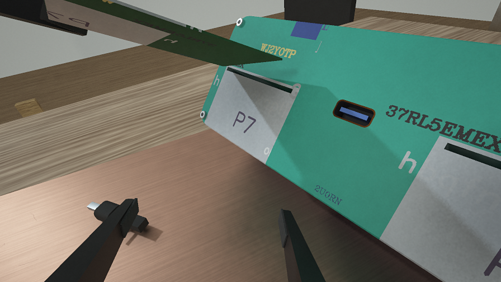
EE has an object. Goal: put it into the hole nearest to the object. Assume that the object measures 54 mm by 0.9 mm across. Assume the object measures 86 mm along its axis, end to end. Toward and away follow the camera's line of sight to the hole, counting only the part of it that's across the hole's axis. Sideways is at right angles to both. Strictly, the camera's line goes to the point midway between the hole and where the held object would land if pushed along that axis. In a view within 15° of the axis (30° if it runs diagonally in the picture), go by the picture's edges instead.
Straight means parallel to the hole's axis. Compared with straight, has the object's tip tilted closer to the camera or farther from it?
Closer to the camera.
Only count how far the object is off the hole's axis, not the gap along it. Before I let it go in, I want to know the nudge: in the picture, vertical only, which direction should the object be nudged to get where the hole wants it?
Down
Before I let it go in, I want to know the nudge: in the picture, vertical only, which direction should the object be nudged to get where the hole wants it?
Down
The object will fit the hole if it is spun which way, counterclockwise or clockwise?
clockwise
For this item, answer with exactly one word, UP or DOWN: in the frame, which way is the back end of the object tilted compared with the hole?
DOWN
